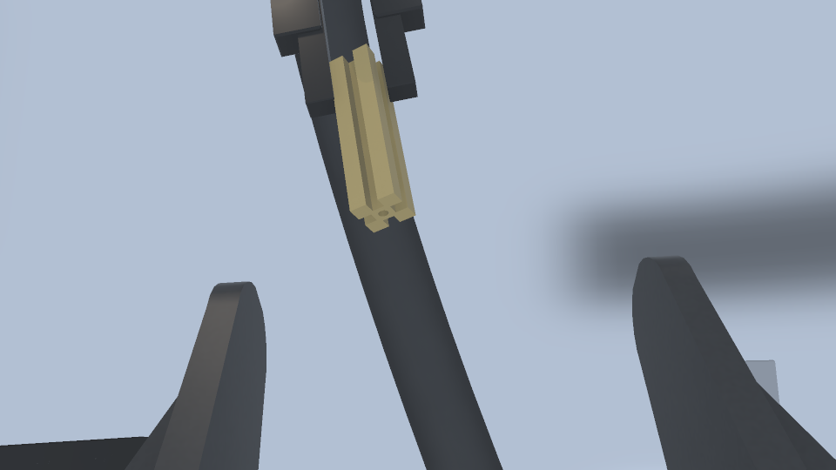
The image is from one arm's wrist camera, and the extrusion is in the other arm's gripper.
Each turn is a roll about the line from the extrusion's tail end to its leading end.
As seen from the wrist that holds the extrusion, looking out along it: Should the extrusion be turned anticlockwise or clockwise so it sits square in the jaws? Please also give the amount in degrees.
20 deg anticlockwise
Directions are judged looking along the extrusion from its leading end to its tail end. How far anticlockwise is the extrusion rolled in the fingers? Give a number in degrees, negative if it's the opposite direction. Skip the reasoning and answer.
+20
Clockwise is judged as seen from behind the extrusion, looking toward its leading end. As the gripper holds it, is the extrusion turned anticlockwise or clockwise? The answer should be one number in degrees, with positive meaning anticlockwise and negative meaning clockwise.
-20
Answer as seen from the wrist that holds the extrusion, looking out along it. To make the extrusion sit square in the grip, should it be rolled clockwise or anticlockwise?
Anticlockwise
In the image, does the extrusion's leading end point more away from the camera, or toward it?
Toward
